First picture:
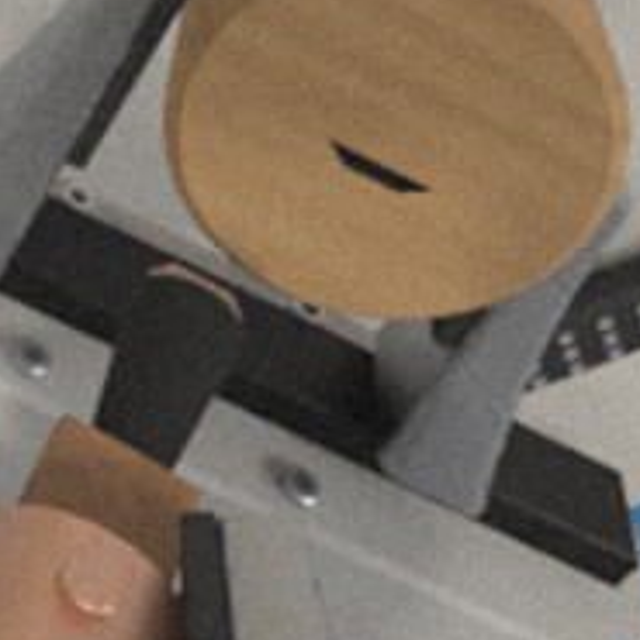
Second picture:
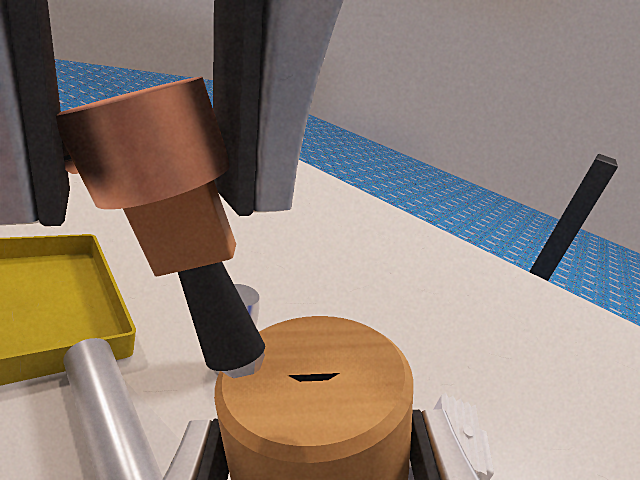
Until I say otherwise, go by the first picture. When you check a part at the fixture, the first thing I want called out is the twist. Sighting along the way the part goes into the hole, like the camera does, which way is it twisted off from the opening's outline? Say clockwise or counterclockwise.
counterclockwise

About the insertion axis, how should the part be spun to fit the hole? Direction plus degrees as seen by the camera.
CW 4°

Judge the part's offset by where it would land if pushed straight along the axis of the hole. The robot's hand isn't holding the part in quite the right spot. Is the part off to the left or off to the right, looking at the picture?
It's off to the left.

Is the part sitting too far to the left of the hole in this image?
Yes

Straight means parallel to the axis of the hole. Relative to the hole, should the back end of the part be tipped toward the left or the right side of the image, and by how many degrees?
Toward the right side, 10 degrees

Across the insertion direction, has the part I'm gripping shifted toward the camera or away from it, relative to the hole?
It has shifted away from the camera.

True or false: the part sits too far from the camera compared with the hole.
True

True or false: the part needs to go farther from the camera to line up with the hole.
False

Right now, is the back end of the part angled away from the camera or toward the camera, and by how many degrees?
Toward the camera, 2 degrees

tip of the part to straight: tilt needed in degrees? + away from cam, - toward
-2°

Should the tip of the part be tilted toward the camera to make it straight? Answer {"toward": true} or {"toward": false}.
{"toward": true}
